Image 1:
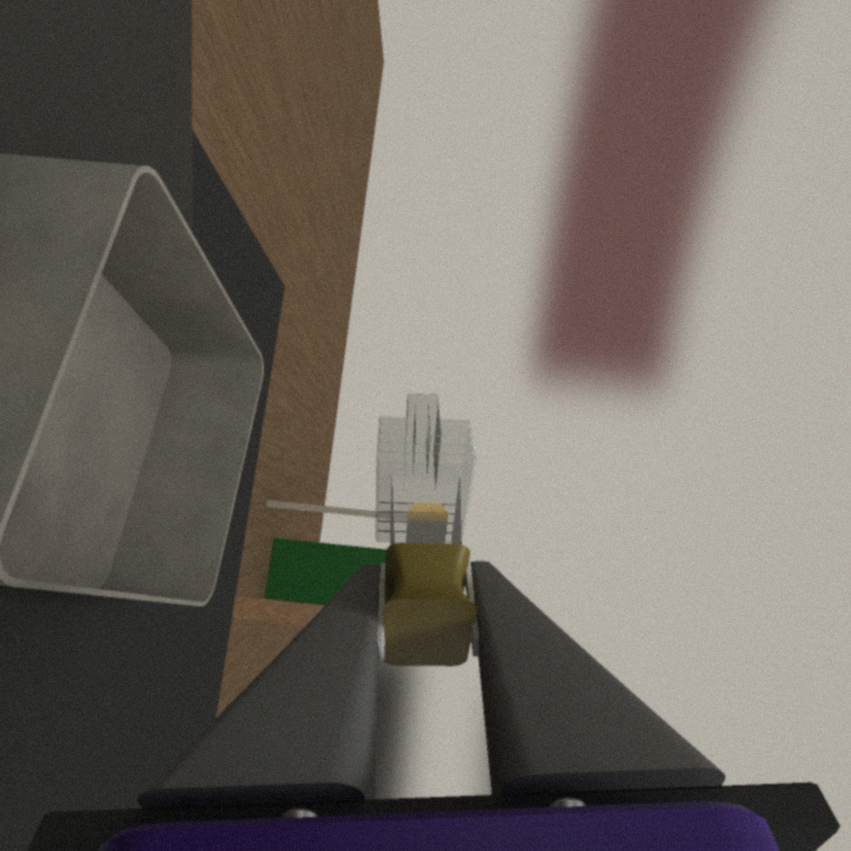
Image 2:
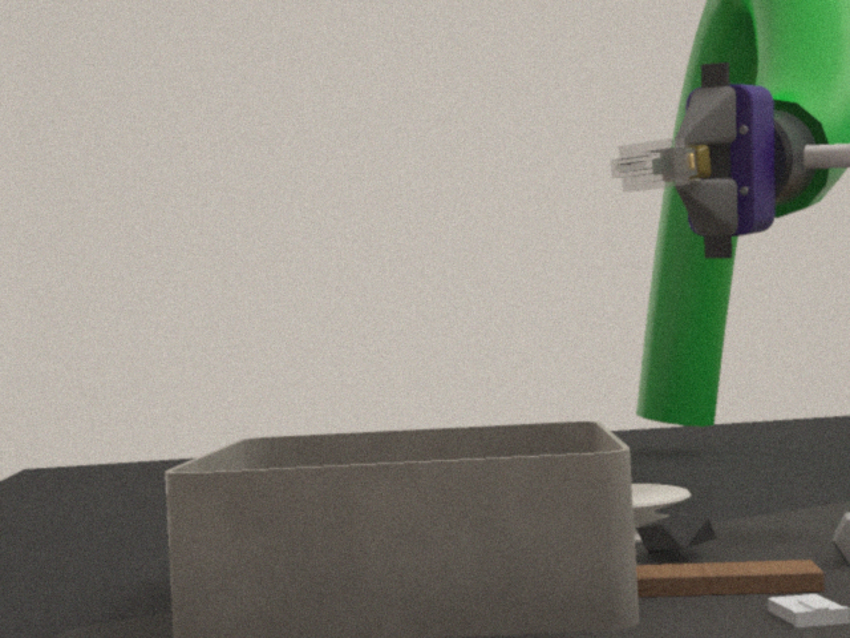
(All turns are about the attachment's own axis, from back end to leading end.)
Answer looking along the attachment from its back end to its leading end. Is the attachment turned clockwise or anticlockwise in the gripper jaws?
Clockwise

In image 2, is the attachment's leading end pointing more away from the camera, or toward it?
Toward

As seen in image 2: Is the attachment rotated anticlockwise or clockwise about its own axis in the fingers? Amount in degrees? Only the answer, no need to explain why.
5° anticlockwise
